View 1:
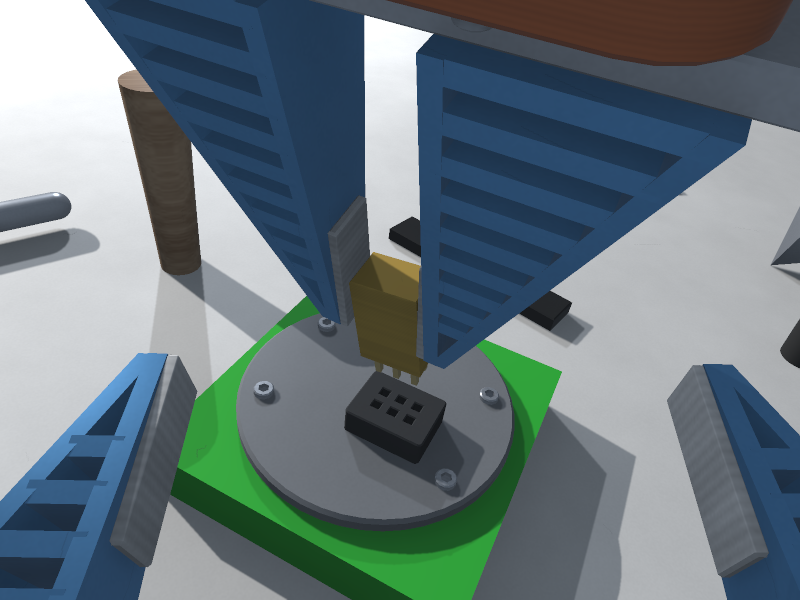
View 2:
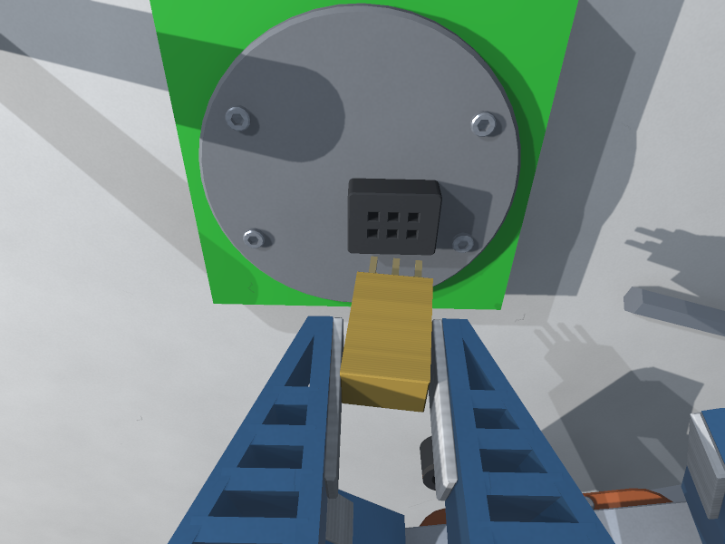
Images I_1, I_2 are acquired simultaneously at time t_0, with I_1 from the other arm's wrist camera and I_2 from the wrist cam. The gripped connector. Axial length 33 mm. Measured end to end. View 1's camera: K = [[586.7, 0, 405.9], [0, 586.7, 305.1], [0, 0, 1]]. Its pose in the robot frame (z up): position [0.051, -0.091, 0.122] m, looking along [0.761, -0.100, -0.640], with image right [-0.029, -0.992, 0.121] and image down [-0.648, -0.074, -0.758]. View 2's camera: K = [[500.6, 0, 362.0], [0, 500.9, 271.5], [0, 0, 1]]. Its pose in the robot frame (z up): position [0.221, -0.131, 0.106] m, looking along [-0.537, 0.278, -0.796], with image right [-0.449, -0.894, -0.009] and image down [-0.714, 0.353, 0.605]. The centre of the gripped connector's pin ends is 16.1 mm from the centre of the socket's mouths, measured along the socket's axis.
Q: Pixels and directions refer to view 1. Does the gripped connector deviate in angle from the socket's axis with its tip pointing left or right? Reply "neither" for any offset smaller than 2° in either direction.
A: right

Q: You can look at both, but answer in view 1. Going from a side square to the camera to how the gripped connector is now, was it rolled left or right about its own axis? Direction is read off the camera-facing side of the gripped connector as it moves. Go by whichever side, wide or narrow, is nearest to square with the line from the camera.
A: left

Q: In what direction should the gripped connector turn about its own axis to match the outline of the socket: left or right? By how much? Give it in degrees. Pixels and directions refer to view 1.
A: 0°

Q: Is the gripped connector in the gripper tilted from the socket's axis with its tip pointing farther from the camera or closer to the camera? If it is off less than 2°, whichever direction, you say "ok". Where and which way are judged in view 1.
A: farther

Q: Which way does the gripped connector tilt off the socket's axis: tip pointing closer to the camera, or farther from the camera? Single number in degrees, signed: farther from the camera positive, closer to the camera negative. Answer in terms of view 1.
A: 7
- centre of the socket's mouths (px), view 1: [397, 405]
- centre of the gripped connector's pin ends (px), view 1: [401, 368]
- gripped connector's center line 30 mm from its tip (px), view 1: [394, 284]
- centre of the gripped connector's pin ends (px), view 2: [395, 268]
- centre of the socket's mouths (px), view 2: [393, 225]
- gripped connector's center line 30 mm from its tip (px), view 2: [384, 381]
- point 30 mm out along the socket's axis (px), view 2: [399, 302]
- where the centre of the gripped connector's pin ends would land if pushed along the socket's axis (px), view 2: [393, 230]
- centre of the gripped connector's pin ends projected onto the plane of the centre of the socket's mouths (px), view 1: [394, 409]

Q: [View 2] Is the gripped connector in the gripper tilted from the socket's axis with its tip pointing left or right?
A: right
